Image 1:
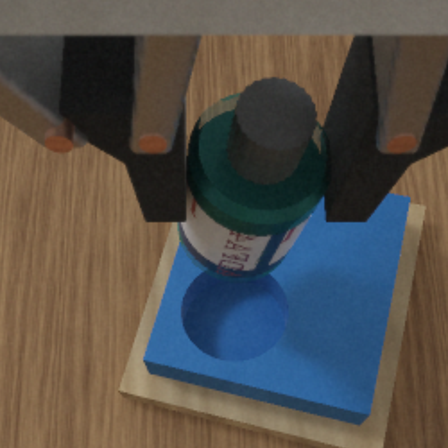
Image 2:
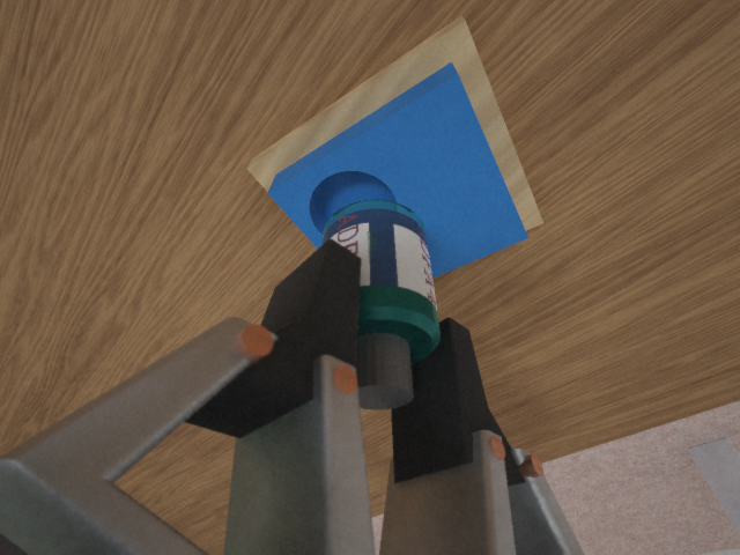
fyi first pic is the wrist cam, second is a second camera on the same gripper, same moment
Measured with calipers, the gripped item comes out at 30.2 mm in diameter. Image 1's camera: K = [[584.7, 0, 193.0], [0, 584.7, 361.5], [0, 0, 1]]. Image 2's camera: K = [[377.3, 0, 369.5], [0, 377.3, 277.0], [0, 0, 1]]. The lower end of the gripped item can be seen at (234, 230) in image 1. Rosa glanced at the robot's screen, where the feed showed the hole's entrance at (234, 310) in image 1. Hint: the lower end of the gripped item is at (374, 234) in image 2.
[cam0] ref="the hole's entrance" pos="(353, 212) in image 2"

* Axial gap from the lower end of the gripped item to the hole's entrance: 25.8 mm
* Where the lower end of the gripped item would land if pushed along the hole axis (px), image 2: (375, 191)
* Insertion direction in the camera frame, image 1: [0.06, 0.31, 0.95]
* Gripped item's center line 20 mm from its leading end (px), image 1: (247, 193)
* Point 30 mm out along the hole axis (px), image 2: (347, 264)
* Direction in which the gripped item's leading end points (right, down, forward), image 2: [-0.01, -0.79, 0.61]
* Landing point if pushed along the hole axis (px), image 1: (233, 275)
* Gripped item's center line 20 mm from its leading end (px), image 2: (375, 288)
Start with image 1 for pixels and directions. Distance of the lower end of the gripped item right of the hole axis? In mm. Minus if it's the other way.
-0.4
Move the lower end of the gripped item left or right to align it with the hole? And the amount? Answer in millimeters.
0.4 mm right
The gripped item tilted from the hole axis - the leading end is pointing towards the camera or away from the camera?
Away
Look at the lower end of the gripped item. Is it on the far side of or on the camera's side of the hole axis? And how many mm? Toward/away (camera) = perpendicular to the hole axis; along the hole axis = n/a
11.7 mm to the far side
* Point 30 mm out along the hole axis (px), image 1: (235, 263)
